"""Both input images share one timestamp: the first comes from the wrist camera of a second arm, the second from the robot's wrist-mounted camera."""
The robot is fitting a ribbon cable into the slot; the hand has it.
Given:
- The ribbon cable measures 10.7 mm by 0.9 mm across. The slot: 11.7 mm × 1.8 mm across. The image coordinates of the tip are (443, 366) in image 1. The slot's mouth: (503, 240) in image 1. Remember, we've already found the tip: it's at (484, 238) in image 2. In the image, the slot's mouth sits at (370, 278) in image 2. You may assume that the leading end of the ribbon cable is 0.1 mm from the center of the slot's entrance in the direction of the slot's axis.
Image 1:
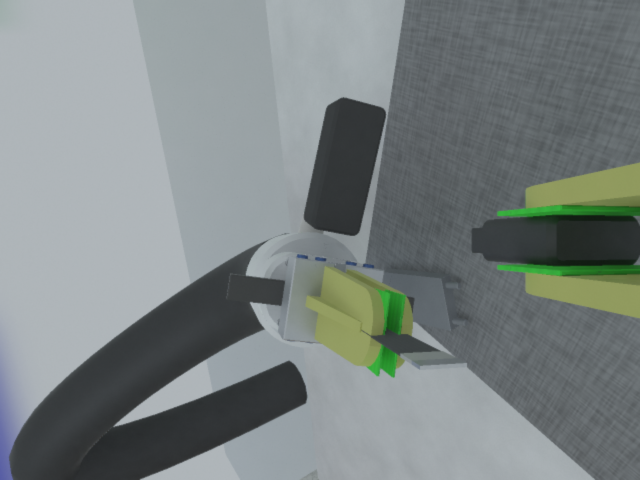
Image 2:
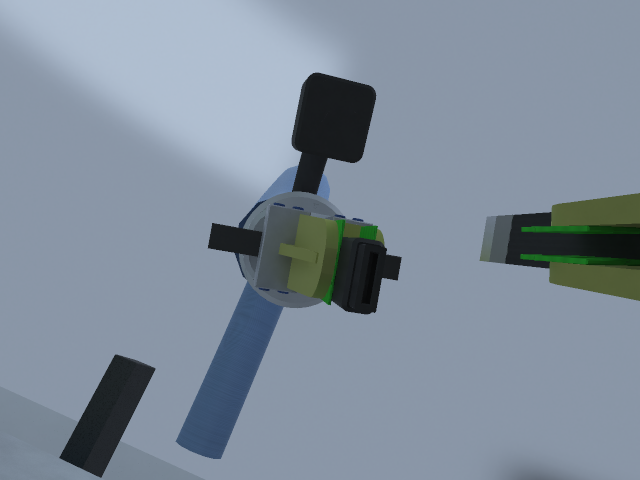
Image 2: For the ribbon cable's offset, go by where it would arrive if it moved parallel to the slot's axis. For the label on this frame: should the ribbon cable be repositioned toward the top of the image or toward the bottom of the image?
Bottom
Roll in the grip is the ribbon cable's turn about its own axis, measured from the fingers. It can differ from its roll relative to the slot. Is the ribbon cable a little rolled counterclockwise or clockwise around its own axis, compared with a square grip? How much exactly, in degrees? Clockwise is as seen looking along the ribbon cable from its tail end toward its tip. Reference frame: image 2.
clockwise, 8 degrees
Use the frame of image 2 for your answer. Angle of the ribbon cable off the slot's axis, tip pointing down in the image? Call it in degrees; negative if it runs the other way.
0
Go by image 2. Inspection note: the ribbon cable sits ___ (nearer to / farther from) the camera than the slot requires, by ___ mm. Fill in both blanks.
Farther from, 26.8 mm
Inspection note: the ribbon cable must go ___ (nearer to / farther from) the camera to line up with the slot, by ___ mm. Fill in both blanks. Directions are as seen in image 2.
Nearer to, 26.8 mm
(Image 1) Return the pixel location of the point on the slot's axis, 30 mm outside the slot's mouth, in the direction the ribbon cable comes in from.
(435, 240)
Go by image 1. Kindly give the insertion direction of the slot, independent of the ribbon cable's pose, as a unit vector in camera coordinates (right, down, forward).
[0.22, 0.00, -0.98]
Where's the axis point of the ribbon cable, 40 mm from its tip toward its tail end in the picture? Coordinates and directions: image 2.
(636, 241)
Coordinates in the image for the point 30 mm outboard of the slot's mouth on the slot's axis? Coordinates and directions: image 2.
(426, 297)
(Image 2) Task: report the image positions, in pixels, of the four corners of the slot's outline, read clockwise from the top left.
(371, 252), (378, 254), (370, 304), (362, 303)
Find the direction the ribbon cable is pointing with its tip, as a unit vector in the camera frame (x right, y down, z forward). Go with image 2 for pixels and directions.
[-0.18, -0.01, 0.98]
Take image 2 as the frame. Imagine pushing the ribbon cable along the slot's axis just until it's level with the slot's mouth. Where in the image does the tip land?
(484, 238)
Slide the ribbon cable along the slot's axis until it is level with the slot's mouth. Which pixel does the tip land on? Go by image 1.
(444, 366)
